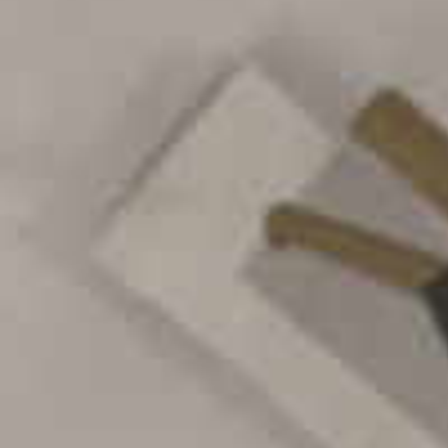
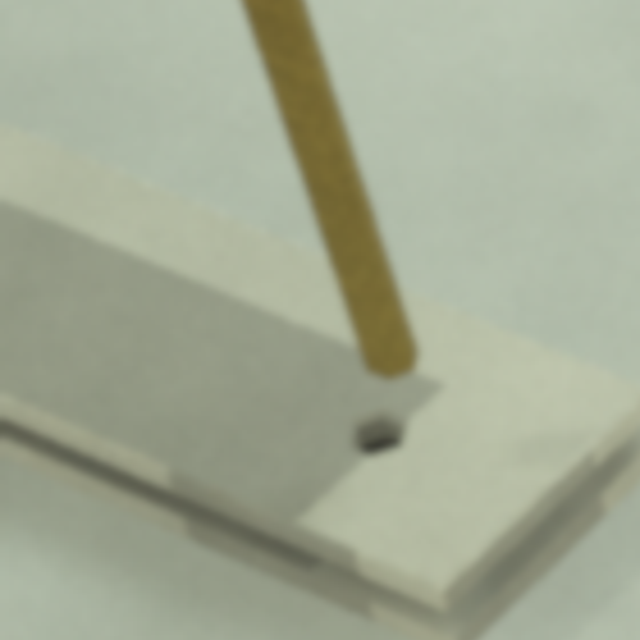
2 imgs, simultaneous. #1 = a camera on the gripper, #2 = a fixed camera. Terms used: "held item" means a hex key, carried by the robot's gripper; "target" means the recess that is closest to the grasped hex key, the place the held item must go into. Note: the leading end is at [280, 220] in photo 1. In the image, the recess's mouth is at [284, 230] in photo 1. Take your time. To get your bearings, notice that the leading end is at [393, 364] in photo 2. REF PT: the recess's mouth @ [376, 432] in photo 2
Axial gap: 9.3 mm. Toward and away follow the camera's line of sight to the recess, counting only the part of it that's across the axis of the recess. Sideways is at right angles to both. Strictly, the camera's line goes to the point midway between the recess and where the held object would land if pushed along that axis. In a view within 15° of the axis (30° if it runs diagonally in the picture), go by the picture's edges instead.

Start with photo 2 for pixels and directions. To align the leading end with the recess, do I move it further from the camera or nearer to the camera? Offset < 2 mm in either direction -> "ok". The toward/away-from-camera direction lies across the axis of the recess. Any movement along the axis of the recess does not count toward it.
further
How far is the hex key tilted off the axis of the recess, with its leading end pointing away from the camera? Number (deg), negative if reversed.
1
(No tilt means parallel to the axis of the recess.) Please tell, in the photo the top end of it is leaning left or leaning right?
left
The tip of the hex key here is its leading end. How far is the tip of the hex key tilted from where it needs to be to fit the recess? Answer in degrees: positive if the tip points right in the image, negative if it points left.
+3°
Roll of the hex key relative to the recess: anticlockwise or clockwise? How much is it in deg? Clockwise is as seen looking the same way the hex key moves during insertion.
Unclear from this view: somewhere between 6° clockwise and 22° anticlockwise. A closer look or another angle would help.
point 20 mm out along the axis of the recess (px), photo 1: [339, 260]
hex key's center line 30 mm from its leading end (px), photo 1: [383, 260]
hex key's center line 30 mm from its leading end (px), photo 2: [293, 60]
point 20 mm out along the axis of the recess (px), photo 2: [322, 241]
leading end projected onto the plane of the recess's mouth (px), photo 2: [417, 450]
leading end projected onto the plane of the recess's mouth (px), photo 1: [257, 207]
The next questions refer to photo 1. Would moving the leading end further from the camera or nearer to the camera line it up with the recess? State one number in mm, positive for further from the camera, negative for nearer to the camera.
4.2
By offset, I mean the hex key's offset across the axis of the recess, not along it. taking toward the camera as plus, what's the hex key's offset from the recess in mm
+4.2 mm
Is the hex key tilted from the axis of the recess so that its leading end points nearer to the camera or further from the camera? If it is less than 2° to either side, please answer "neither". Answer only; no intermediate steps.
neither
